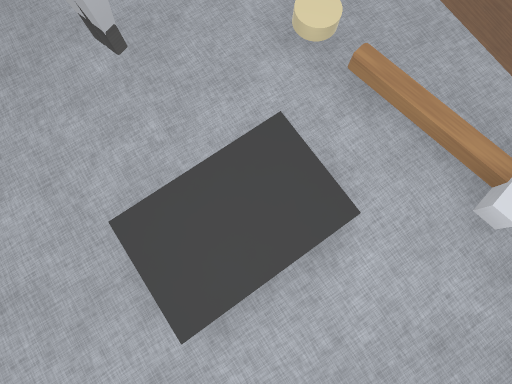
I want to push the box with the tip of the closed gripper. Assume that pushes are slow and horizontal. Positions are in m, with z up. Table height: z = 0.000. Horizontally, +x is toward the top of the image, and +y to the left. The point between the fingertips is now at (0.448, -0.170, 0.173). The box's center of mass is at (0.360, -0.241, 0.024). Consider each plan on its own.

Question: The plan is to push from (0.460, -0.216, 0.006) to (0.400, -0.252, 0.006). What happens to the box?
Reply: It slides, and turns clockwise by about 15° (seen from above).

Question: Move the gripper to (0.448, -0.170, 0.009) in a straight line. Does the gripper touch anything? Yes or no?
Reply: No

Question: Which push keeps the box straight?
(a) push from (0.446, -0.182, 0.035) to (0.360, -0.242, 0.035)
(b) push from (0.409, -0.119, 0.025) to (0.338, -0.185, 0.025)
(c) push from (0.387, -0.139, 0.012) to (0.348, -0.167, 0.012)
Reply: (a)

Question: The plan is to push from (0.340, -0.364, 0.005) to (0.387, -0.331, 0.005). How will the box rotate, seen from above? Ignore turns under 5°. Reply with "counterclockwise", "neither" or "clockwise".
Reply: counterclockwise

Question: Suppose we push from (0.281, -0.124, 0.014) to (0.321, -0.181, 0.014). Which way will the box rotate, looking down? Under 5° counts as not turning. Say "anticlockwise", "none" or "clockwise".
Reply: none

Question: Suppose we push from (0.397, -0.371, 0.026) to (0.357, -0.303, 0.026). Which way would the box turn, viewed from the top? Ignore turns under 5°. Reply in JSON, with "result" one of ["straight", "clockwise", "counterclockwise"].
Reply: {"result": "clockwise"}

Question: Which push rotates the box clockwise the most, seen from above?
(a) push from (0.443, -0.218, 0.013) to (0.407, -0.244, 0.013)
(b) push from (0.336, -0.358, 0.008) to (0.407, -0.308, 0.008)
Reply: (a)

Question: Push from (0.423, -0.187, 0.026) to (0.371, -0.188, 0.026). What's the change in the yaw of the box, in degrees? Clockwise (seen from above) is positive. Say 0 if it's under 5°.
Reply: -19

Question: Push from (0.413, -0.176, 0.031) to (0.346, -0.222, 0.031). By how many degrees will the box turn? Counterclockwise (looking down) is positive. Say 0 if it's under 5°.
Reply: 22
